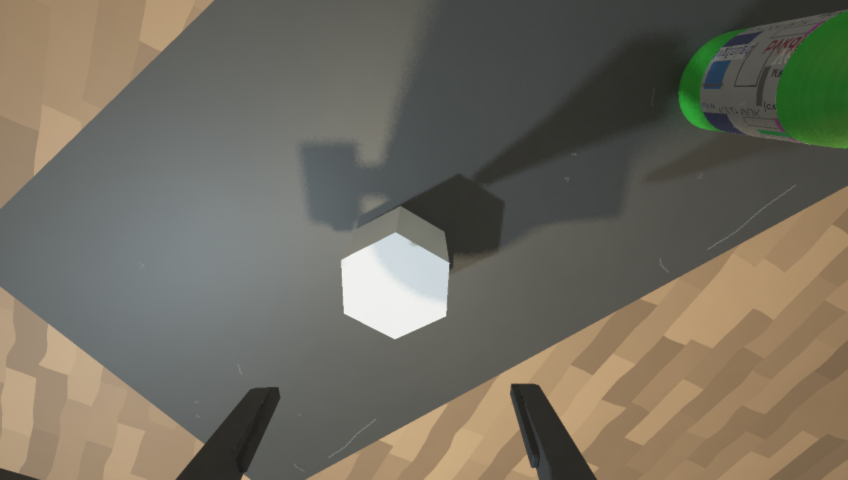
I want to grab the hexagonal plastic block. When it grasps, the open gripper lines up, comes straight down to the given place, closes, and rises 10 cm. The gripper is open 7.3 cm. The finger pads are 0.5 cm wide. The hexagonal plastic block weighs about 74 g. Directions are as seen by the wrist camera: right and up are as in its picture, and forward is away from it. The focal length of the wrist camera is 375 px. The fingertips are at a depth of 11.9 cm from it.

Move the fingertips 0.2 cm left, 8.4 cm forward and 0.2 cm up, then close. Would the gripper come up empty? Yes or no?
Yes

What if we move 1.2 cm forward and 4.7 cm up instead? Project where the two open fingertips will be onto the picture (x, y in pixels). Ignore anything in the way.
[293, 242] and [502, 239]

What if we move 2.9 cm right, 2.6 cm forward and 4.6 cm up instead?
[381, 244] and [569, 241]

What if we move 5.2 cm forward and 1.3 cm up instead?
[323, 317] and [483, 315]

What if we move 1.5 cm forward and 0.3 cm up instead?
[296, 365] and [500, 362]
